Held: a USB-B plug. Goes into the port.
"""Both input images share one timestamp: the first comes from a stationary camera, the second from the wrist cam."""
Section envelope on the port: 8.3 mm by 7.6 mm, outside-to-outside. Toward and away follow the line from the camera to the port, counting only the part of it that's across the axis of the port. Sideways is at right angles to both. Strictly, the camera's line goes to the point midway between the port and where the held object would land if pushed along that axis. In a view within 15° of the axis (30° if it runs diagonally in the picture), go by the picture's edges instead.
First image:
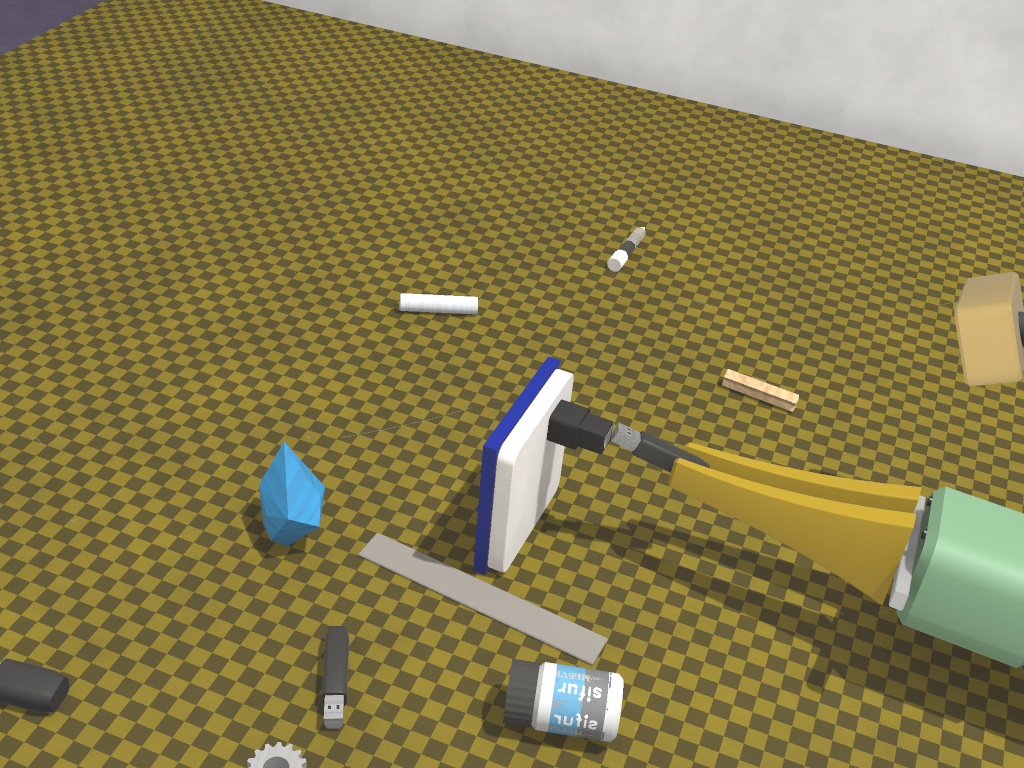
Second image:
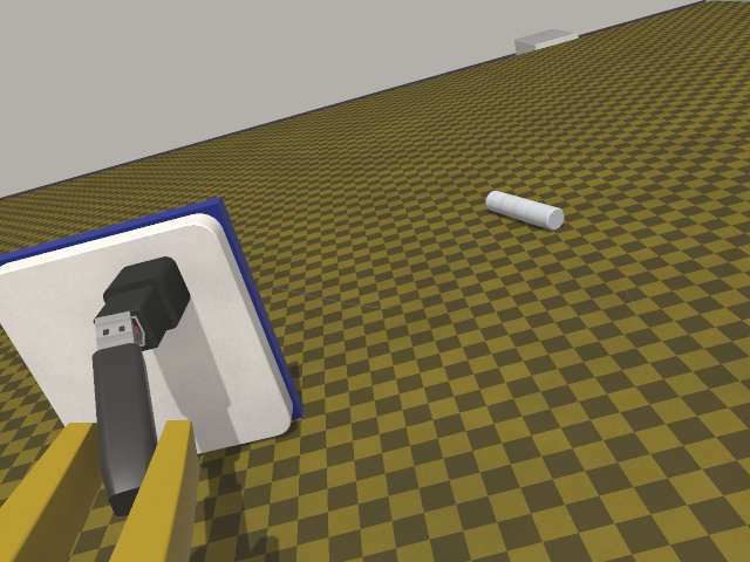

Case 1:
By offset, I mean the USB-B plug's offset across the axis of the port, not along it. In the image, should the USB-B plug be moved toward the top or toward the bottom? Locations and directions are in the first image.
Bottom

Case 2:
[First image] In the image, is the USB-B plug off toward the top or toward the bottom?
Top

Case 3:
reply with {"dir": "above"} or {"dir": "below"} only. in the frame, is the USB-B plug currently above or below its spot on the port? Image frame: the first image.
{"dir": "above"}

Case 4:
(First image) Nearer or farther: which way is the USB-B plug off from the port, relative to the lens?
Nearer

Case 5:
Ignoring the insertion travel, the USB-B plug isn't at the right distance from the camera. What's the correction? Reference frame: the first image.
Move it farther from the camera.

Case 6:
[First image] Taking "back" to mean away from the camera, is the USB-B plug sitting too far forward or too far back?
too far forward

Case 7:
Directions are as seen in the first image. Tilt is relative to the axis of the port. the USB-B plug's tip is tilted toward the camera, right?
yes

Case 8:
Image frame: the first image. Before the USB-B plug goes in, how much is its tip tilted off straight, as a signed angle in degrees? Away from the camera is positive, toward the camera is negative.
-25.0°

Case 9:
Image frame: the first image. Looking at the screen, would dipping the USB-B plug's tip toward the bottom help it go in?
Yes

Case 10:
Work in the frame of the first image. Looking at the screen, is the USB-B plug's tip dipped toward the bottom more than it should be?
No

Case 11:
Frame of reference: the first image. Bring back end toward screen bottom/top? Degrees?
Toward screen top, 5.8°
